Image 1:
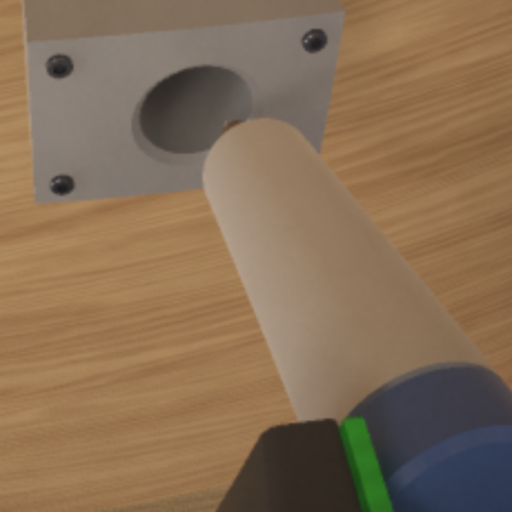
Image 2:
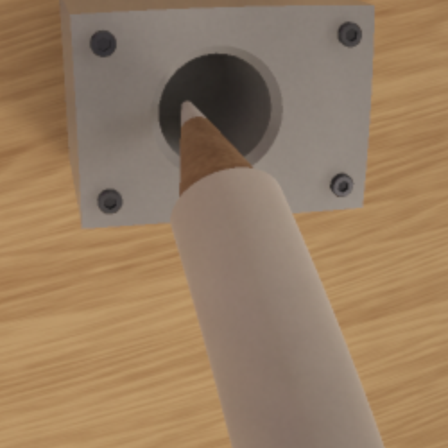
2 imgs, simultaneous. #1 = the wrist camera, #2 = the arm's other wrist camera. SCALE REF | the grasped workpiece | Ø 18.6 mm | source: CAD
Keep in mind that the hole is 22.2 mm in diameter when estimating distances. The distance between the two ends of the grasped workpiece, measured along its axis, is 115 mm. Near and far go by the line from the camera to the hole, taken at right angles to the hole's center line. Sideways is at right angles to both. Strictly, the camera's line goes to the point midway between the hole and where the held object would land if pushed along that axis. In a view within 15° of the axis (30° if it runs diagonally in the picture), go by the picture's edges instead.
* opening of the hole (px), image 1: (198, 117)
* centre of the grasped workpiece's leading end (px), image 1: (229, 123)
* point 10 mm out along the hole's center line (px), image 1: (208, 152)
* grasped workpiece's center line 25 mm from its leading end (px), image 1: (256, 167)
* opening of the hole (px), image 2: (218, 113)
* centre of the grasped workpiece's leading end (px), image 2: (186, 105)
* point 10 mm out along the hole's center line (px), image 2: (232, 128)
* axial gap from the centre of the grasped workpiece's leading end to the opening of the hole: 1 mm
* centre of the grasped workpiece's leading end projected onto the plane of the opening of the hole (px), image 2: (185, 104)
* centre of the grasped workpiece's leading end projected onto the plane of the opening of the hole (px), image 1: (228, 122)
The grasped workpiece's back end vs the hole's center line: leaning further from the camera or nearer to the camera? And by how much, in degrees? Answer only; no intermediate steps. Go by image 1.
24° nearer
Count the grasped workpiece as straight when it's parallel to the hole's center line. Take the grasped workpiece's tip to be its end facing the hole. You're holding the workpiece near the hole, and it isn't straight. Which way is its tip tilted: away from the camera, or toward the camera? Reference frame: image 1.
away
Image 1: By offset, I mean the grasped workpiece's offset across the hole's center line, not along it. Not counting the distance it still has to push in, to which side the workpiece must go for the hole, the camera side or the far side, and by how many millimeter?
To the camera side, 4 mm.
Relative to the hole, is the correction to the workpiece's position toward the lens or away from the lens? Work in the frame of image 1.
Toward the lens
